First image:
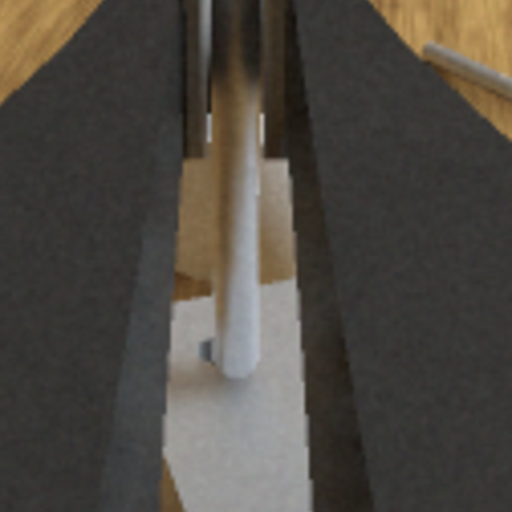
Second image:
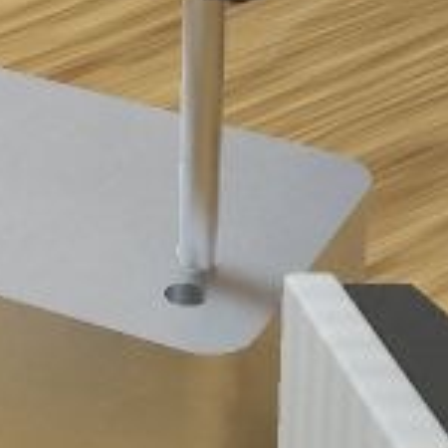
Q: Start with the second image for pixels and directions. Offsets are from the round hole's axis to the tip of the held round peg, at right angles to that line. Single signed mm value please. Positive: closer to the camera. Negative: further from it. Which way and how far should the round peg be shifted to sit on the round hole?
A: 4.9

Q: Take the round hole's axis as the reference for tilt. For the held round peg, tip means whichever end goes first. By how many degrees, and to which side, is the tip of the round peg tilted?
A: 1.8° to the right

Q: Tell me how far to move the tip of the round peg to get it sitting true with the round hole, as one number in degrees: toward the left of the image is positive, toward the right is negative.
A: 1.8°

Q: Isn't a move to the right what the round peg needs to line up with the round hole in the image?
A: No

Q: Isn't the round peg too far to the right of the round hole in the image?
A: Yes

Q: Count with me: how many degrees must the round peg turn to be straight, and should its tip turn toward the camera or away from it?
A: 2.0 degrees, away from the camera.
